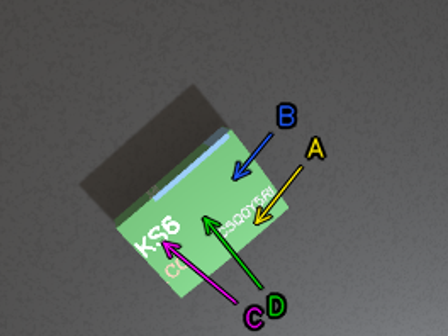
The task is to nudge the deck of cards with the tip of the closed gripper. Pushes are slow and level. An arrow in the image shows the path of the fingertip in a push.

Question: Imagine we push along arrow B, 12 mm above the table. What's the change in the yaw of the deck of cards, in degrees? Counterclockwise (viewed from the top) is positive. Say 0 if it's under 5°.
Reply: 0
